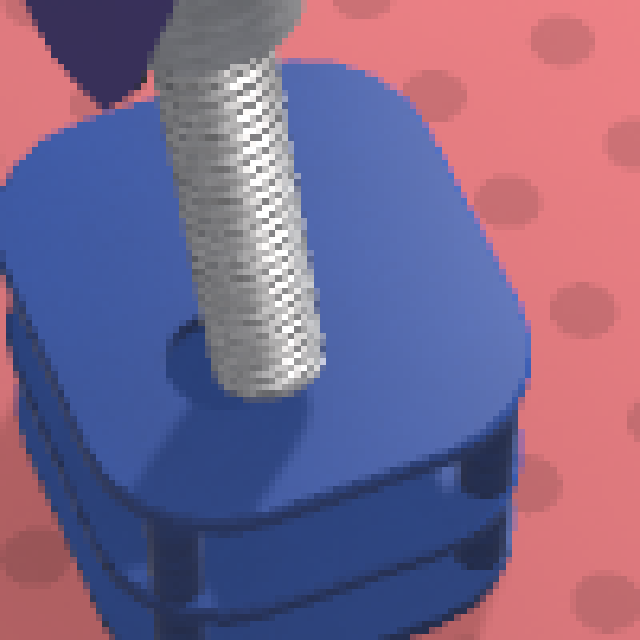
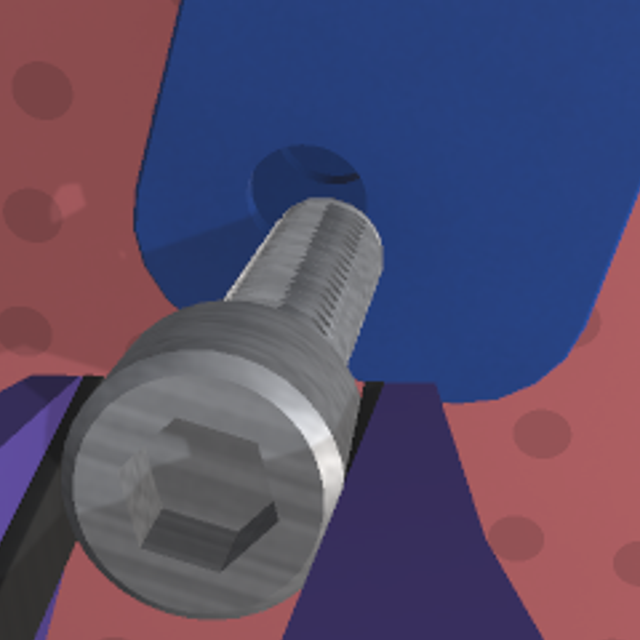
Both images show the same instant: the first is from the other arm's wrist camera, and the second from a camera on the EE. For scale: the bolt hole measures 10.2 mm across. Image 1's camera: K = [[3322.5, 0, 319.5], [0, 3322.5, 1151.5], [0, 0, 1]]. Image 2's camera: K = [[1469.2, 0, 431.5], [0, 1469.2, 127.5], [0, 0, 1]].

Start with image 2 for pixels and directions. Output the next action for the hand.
Tilt the held bolt's rear end 3.5 deg right and 11.2 deg away from the camera, pivoting on its tip. Shift the held bolt 3 mm left and 3 mm towards the camera. Then guide it straight in.

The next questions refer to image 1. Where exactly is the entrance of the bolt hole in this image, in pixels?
[223, 360]

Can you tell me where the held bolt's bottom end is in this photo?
[268, 361]

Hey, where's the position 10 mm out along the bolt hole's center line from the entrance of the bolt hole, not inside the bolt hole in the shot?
[221, 286]

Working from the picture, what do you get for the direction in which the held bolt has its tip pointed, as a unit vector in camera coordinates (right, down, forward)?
[0.12, 0.53, 0.84]

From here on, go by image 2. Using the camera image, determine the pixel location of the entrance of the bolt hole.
[306, 200]

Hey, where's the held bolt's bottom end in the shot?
[326, 253]

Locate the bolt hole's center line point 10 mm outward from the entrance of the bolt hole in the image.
[286, 256]

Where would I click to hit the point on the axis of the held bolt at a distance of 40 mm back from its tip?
[223, 448]

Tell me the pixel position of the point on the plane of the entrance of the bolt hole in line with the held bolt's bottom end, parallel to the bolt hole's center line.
[330, 241]

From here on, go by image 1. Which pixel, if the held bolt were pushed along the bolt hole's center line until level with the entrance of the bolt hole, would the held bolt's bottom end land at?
[268, 377]

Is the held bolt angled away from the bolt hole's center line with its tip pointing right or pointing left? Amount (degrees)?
Right, 6.8 deg

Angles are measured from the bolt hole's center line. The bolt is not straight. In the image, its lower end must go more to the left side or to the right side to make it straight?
left

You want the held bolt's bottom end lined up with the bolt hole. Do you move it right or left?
Left

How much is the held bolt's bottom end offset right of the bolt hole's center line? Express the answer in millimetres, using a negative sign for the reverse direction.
+4
